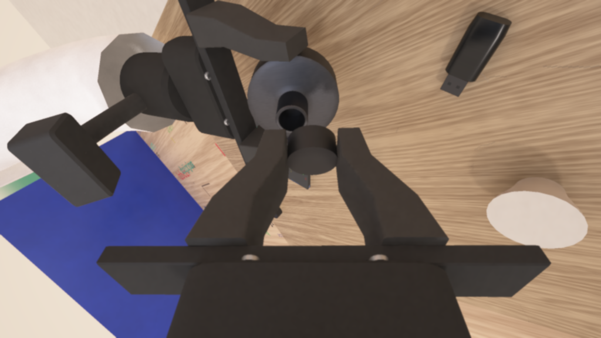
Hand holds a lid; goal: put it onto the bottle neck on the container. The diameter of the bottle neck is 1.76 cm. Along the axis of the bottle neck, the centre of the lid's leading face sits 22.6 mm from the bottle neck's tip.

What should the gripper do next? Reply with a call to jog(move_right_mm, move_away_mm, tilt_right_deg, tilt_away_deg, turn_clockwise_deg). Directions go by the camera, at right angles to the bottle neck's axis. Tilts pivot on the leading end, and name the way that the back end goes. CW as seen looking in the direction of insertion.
jog(-10.2, 3.7, -2, -15, 0)
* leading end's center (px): (311, 140)
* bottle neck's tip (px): (291, 120)
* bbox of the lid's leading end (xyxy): [287, 124, 335, 154]
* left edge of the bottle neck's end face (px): (275, 120)
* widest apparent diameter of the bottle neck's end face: 33 px
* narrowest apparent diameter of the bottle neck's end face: 28 px
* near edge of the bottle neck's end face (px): (291, 105)
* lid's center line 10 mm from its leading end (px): (312, 158)
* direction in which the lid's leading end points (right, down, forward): [0.00, -0.84, 0.54]
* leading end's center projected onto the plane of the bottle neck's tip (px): (311, 114)
